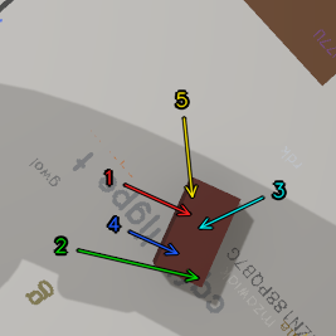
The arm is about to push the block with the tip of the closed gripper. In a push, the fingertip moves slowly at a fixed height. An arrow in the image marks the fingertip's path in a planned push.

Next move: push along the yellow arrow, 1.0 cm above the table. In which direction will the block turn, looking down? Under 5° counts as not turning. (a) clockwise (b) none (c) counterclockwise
b
